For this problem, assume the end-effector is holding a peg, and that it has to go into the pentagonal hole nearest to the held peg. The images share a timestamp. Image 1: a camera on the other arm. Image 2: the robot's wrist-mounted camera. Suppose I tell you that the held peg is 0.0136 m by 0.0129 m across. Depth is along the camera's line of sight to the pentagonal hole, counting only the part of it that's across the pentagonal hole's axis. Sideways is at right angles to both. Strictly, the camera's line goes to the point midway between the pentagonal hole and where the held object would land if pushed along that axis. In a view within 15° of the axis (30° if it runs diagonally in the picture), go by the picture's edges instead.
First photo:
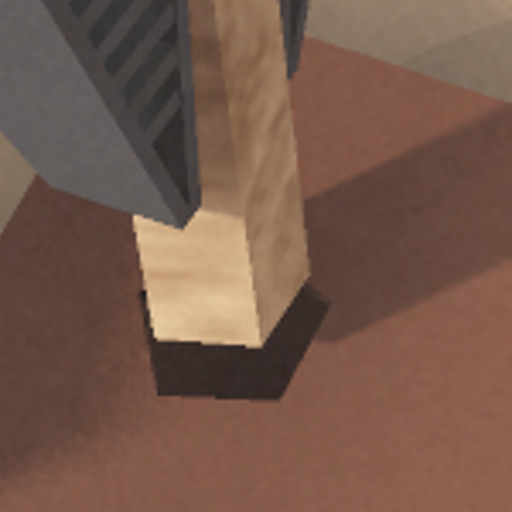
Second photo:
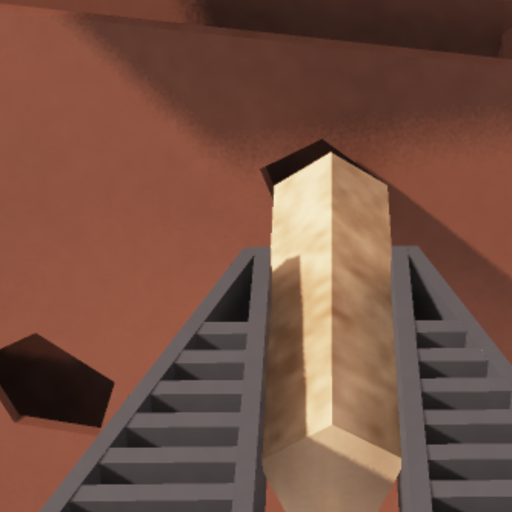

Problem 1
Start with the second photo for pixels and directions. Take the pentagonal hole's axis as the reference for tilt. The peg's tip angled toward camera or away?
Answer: away
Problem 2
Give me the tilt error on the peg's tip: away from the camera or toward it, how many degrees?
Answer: Away from the camera, 4°
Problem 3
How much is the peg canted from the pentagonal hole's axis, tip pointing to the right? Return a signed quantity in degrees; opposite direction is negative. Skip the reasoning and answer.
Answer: -11
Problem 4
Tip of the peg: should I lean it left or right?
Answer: Right.
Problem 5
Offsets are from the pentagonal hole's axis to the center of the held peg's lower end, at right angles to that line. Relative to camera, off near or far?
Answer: Near
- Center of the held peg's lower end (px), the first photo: (220, 287)
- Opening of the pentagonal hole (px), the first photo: (230, 324)
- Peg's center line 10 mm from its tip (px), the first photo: (207, 201)
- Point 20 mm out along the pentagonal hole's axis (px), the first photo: (182, 193)
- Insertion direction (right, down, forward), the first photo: [0.00, 0.43, 0.90]
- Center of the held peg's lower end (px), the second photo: (331, 200)
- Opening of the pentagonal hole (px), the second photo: (322, 193)
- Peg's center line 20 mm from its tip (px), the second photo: (331, 312)
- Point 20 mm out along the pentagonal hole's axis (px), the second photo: (283, 302)
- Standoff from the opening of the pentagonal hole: 2.5 mm
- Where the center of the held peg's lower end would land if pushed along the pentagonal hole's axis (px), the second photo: (335, 187)
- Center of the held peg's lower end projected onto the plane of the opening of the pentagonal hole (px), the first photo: (226, 303)
